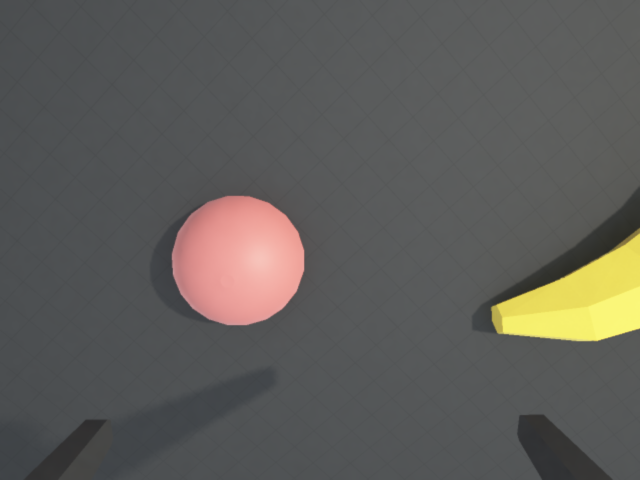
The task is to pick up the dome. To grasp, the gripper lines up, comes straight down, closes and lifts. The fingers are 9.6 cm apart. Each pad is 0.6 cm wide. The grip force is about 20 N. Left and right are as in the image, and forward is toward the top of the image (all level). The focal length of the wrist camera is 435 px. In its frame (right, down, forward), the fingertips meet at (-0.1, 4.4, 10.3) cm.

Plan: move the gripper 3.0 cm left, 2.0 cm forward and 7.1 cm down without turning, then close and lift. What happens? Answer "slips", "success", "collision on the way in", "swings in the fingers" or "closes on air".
success

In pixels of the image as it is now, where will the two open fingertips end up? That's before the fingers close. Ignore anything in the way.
(110, 259) and (362, 257)

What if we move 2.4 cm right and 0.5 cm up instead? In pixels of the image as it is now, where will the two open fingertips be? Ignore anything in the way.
(208, 442) and (631, 437)

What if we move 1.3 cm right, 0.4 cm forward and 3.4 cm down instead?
(202, 344) and (510, 341)

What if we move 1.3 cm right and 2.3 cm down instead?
(193, 376) and (528, 372)
